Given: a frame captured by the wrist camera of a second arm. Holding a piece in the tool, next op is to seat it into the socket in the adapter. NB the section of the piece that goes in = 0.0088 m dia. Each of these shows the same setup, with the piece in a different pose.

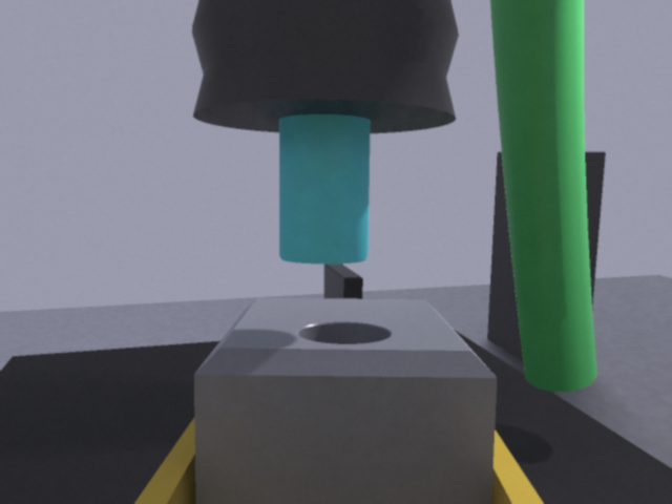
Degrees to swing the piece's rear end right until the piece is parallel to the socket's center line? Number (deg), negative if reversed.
0
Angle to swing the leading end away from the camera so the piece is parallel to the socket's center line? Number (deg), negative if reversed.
0

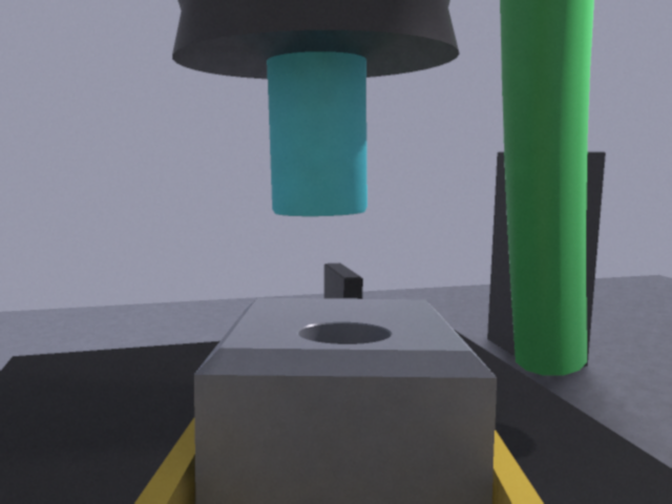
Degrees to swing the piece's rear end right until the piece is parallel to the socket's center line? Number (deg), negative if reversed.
2
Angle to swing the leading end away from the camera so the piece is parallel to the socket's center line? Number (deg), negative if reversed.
-4

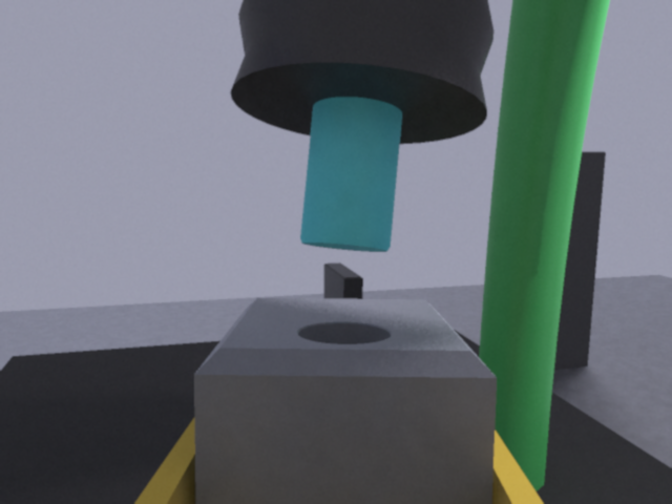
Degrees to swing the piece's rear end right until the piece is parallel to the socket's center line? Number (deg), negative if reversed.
-5
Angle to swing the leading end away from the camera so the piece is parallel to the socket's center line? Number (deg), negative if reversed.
9

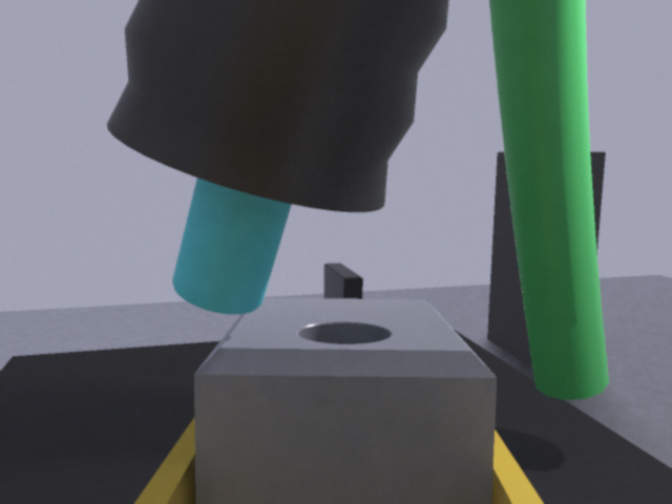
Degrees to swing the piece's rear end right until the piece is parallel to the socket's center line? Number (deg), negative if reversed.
-16
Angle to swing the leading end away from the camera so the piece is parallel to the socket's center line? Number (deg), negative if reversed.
-14

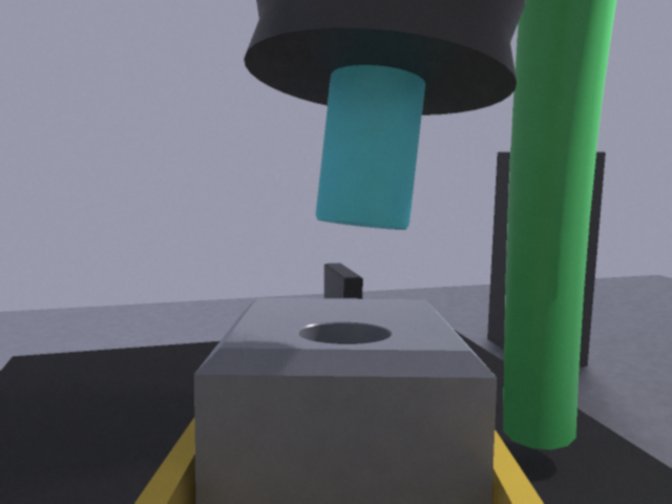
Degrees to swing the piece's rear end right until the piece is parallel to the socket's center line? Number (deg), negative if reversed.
-6
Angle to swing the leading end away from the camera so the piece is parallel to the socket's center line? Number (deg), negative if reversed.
6

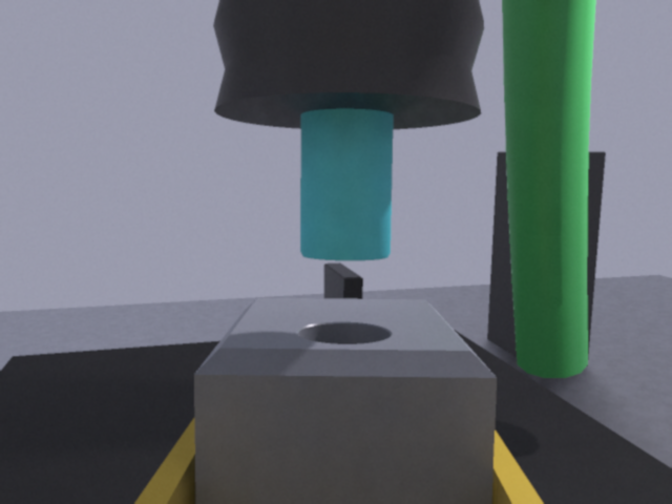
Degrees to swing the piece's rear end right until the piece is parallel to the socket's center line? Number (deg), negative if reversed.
0
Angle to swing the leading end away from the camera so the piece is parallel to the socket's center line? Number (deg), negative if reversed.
0

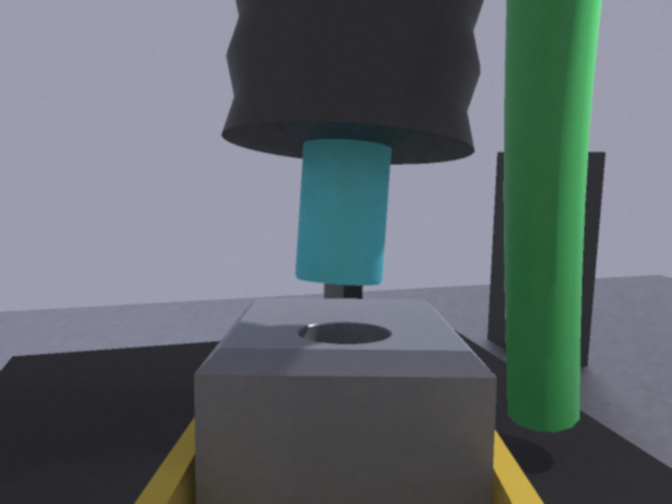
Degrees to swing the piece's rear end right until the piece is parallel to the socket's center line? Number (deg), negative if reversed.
-3
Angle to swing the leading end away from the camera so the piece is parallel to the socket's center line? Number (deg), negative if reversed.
4

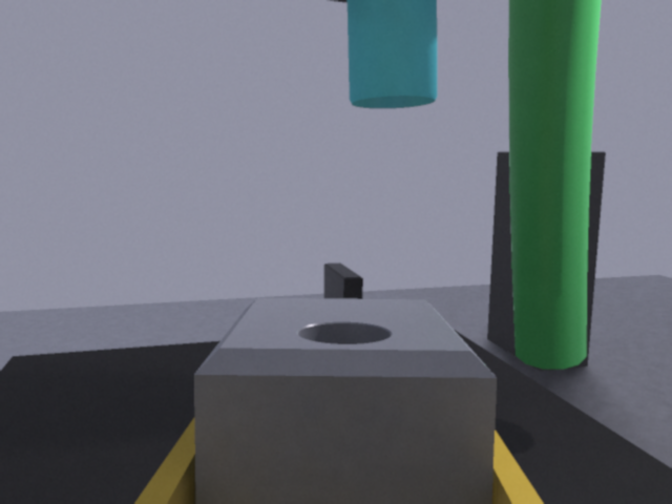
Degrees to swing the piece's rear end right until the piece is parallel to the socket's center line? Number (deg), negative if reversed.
2
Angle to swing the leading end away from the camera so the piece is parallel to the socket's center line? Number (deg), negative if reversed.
-1
